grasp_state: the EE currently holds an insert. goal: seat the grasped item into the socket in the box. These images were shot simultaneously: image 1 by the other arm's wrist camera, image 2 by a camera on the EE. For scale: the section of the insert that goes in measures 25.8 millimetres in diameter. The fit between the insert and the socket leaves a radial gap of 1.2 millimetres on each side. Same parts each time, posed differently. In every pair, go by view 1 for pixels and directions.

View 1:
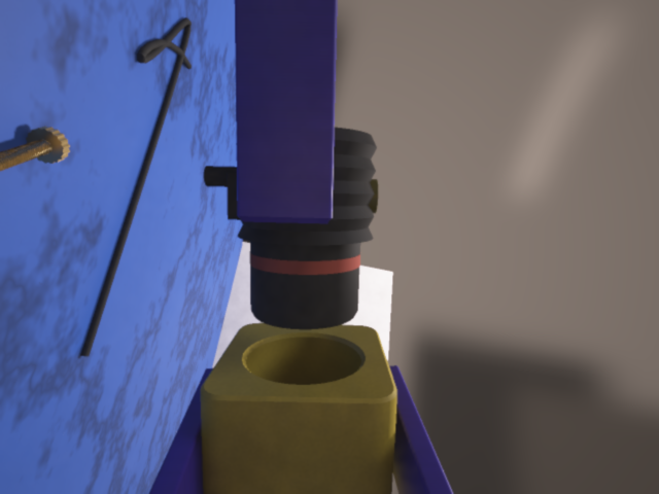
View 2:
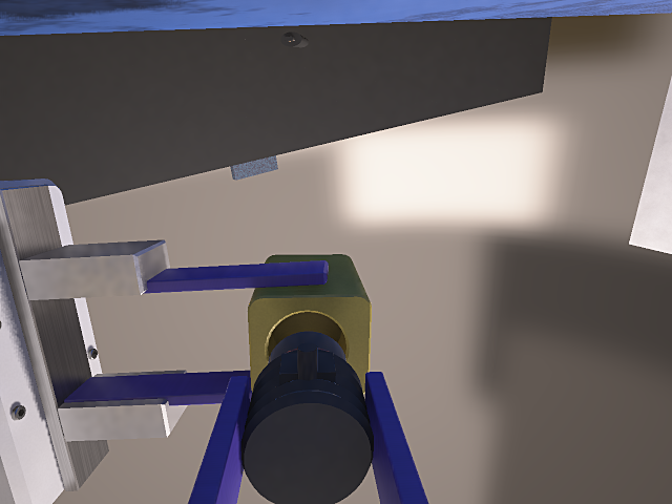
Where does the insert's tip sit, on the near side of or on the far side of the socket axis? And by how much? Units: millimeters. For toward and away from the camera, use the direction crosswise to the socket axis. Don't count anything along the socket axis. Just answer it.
0 mm
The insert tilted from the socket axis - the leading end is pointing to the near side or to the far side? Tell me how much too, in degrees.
0°
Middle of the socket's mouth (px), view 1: (304, 354)

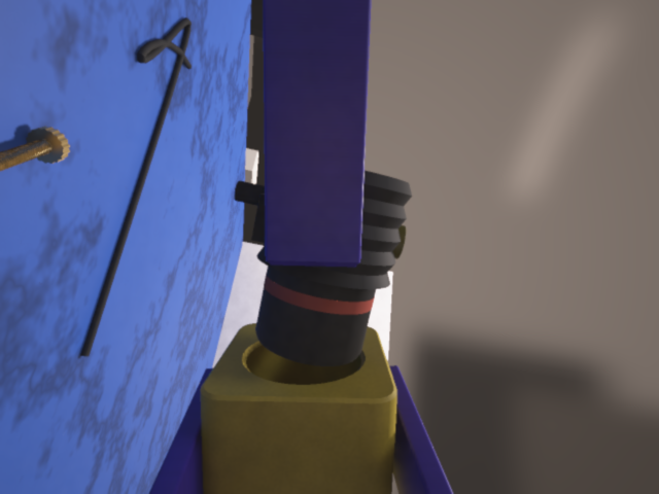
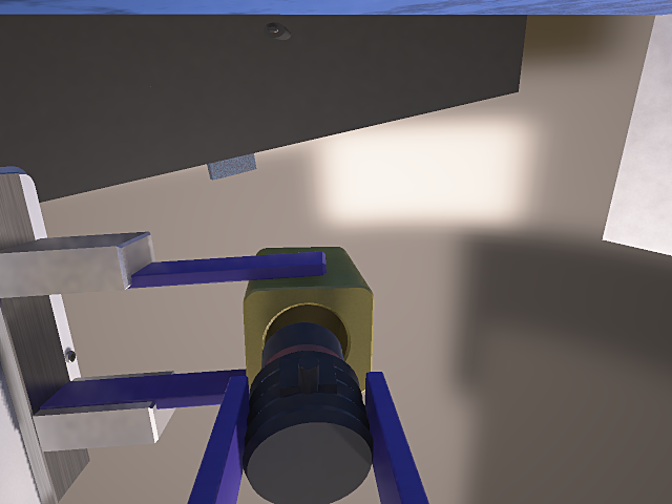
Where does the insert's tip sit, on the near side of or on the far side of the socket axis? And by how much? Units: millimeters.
2 mm to the near side
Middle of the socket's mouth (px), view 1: (304, 354)

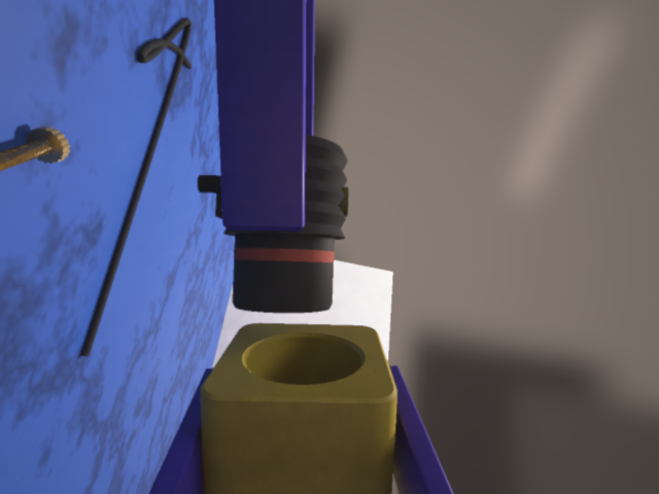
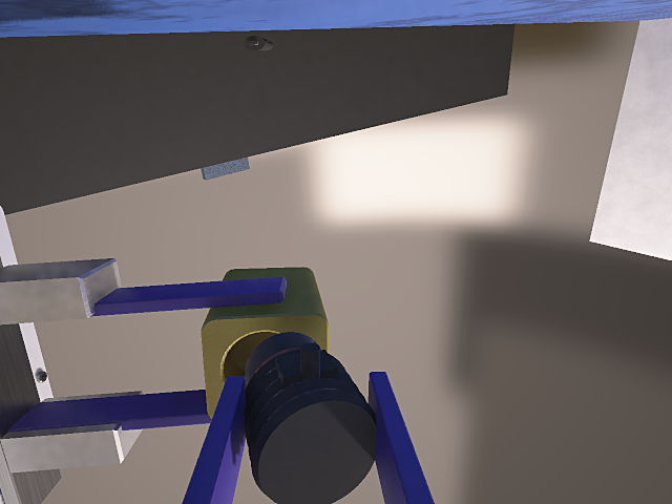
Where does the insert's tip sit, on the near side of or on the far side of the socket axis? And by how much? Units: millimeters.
8 mm to the far side
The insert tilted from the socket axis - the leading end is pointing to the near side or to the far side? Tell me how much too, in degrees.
11° to the near side
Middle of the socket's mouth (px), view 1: (304, 354)

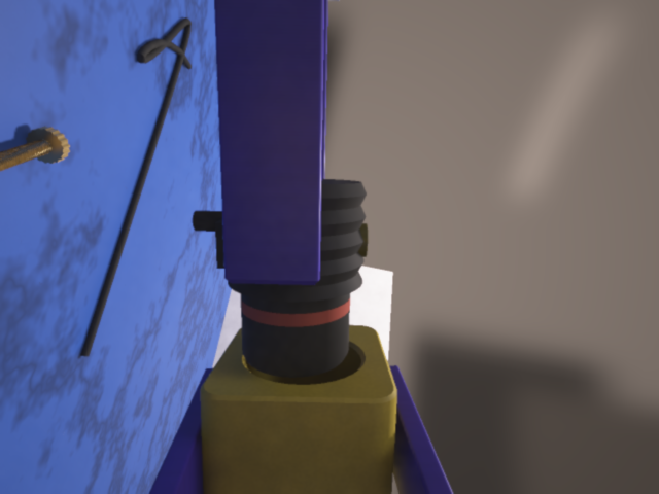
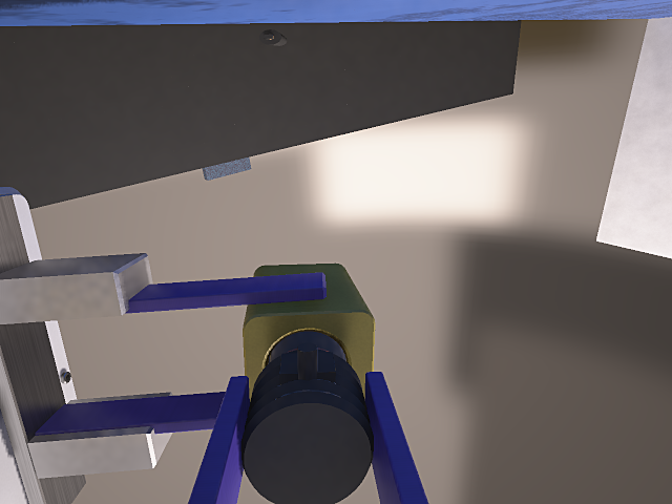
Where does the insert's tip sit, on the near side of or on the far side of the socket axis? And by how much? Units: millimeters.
0 mm
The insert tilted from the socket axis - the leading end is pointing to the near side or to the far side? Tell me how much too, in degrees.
4° to the far side
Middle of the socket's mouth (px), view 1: (304, 354)
